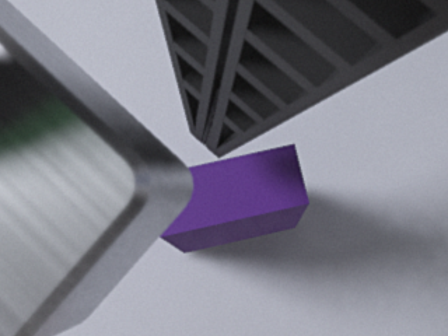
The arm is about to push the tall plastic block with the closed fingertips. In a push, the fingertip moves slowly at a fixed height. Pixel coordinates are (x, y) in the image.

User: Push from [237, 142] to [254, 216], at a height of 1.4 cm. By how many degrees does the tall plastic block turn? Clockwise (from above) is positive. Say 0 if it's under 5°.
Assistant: 42
